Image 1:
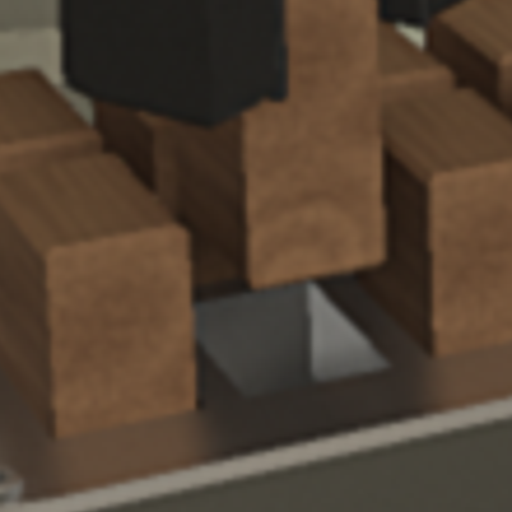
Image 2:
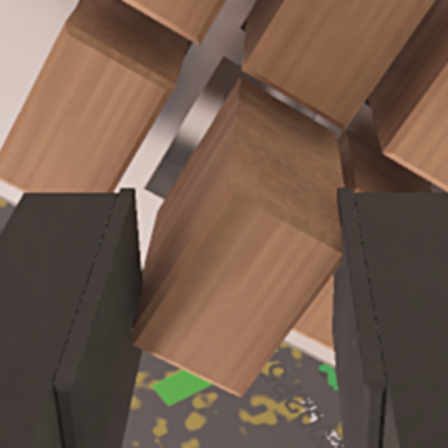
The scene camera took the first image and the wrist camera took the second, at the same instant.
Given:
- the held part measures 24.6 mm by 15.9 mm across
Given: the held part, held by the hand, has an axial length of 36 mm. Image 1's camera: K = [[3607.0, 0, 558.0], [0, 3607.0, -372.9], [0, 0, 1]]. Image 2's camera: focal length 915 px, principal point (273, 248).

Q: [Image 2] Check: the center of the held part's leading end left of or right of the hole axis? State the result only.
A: Right
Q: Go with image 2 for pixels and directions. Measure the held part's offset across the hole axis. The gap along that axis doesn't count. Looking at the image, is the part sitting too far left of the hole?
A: No
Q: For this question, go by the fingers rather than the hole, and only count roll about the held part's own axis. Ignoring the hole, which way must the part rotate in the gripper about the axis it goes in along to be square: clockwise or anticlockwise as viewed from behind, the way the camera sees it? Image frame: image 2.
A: anticlockwise
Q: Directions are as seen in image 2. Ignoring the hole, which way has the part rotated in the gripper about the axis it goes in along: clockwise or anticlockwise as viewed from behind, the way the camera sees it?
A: clockwise
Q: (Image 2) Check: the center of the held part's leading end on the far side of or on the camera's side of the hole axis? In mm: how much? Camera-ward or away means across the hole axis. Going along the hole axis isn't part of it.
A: Camera's side, 1.7 mm
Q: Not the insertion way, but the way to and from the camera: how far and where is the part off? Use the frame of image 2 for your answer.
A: 1.7 mm too close to the camera
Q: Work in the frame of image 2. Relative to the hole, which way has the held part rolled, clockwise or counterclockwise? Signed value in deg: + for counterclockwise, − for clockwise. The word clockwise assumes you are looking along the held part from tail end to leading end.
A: 0
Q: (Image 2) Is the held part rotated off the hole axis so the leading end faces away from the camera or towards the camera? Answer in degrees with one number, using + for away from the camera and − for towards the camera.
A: 0
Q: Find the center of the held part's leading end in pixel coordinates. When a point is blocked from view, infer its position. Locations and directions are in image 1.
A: (279, 241)
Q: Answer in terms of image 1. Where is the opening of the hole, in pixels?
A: (278, 337)
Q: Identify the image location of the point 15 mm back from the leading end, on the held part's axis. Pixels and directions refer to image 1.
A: (274, 118)
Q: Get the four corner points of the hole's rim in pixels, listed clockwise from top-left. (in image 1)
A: (170, 308), (309, 280), (391, 366), (246, 398)
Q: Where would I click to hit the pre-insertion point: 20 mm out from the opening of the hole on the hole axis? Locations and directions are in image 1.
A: (272, 173)
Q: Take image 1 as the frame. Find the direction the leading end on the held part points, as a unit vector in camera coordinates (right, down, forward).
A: [0.02, 0.97, 0.24]
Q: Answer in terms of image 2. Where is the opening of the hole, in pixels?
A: (229, 151)
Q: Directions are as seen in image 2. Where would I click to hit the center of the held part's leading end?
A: (244, 170)
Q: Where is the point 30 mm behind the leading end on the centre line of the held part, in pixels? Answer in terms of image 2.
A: (237, 273)
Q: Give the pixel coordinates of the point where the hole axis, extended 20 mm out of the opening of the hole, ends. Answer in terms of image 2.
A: (223, 207)
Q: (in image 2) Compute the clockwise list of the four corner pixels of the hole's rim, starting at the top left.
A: (223, 55), (319, 112), (234, 237), (143, 188)
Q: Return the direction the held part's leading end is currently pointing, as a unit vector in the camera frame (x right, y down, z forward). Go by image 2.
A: [0.00, -0.49, 0.87]
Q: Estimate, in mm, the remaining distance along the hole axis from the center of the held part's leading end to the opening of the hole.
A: 10.4 mm
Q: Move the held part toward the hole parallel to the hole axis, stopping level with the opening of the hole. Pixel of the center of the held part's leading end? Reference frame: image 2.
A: (246, 142)
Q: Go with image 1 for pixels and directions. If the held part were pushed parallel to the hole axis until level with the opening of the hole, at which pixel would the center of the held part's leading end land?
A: (283, 325)
